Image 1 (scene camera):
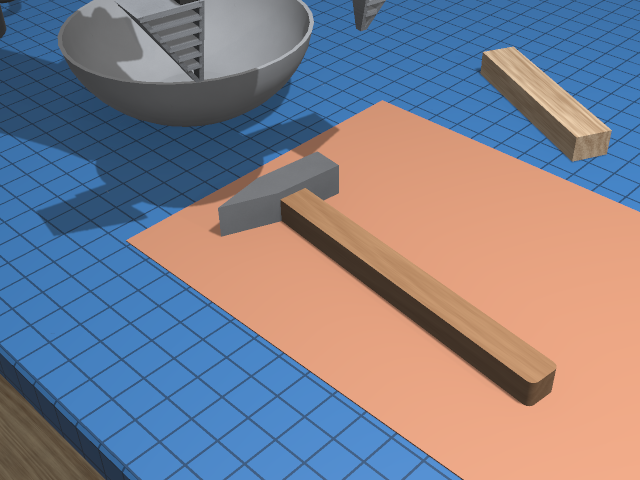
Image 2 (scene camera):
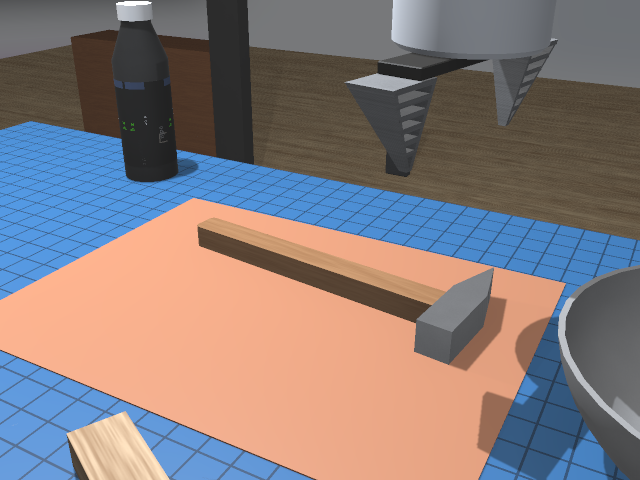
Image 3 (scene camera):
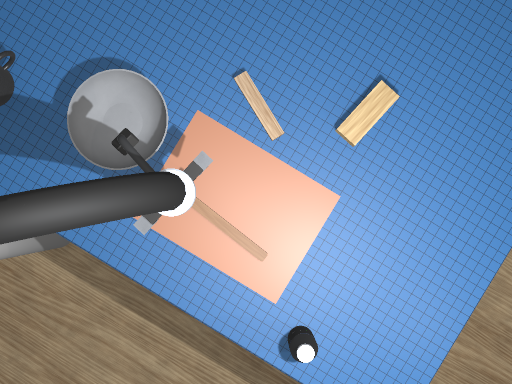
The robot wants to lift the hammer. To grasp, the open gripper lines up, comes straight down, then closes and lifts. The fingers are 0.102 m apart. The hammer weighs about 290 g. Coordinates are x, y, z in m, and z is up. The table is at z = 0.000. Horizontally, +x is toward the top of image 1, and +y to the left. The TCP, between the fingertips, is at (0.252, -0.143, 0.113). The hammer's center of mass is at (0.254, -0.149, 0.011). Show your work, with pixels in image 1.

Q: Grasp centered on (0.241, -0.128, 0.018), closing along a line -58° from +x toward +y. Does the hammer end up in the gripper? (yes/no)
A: Open fingertips: (188, 233) and (335, 180)
Their height above the table: 0.018 m
Way in: clear.
The fingers overlap it by 0.003 m from their tips.
They only catch its edge, so the first finger pushes it aside.
Answer: no
